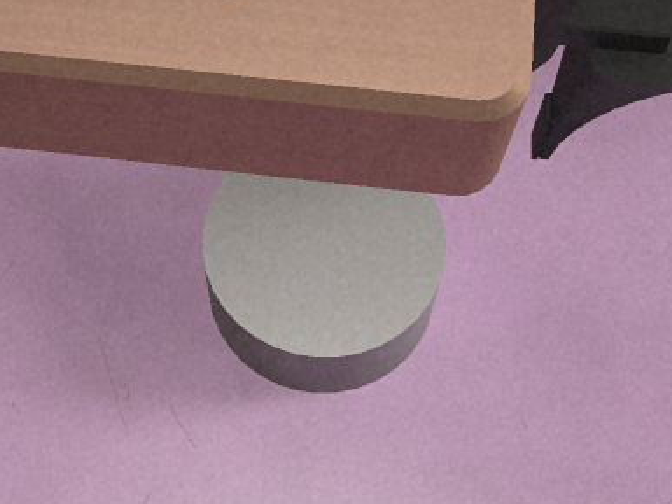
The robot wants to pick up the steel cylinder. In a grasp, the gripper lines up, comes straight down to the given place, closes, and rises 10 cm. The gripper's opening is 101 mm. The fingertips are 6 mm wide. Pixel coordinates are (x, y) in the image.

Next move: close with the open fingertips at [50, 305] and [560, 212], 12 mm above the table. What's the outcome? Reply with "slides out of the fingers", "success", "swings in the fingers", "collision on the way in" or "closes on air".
success
